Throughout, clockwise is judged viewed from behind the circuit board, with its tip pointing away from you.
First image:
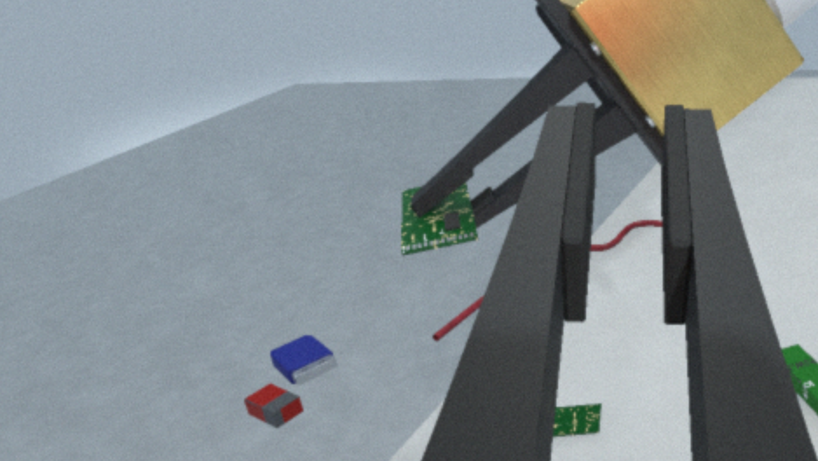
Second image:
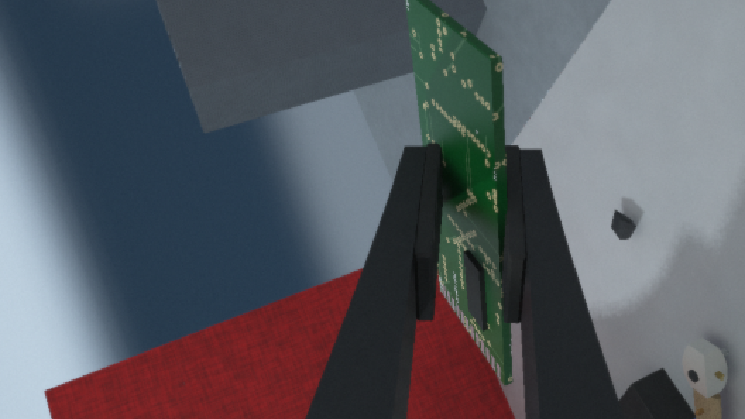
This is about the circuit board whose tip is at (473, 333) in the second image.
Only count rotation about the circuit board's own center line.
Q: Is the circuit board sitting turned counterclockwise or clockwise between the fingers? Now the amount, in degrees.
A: 28 deg counterclockwise
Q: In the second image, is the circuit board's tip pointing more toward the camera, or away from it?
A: away
